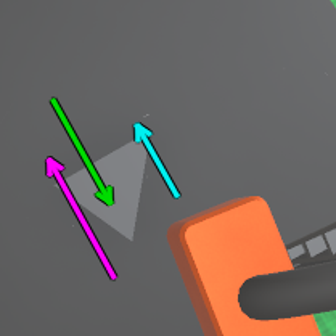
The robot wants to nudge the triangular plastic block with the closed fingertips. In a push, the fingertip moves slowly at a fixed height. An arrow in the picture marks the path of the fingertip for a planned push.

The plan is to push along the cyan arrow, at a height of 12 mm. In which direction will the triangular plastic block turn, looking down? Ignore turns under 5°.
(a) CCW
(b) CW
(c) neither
a
